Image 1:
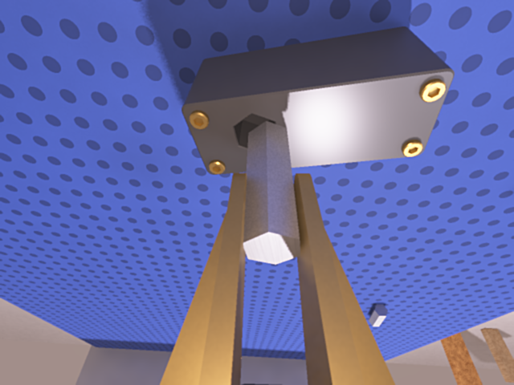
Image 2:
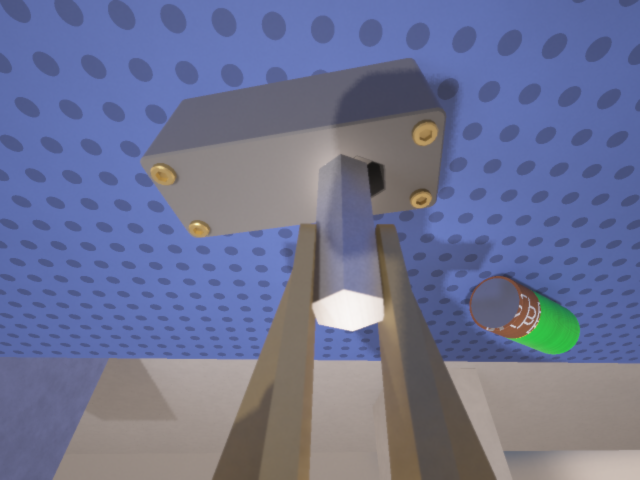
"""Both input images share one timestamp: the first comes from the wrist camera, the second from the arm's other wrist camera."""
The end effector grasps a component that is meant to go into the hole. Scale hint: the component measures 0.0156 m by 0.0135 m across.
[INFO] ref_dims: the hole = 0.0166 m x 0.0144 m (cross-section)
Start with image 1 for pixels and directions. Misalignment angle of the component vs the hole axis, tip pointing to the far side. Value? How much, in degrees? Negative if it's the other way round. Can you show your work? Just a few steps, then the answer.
If it were straight, the component would be seen about 37° from end-on
It's seen about 37° from end-on
Its tail end leans 37 - 37 = 0°
Final answer: 0
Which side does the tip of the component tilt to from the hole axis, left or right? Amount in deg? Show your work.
Tip at (268, 139)
30 mm back along its center line: (270, 204)
If it were straight, that would be at (267, 204)
The difference has a component of 3.0 px right
At about 3.55 px/mm, that's 3.0 / 3.55 = 0.8 mm
Its tail end leans asin(0.8 / 30) = 2° that way, so its tip points left
Final answer: Left, 2°
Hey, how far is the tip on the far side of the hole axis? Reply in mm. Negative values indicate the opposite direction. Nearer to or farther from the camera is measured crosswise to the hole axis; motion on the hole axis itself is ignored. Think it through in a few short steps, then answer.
Image 1: tip at (268, 139), hole at (256, 134)
Image 2: tip at (344, 177), hole at (359, 181)
Let g be the gap along the axis, d the offset away from image 1's camera, and s the offset to the right in image 1
s ≈ 4.7 mm
In image 1 it looks 1.4 mm out along the axis: 0.59 g + 0.81 d - 0.03 s = 1.4
In image 2 it looks -1.8 mm out along the axis: 0.59 g - 0.79 d - 0.16 s = -1.8
Solving: g = 0.4 mm, d = 1.6 mm
Final answer: 1.6
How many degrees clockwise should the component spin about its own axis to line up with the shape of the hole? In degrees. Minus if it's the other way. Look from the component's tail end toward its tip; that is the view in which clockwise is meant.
0
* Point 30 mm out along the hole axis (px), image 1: (251, 199)
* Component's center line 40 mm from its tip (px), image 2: (348, 293)
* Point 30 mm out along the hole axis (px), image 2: (370, 258)
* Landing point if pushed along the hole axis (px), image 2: (344, 176)
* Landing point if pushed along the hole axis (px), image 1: (268, 138)
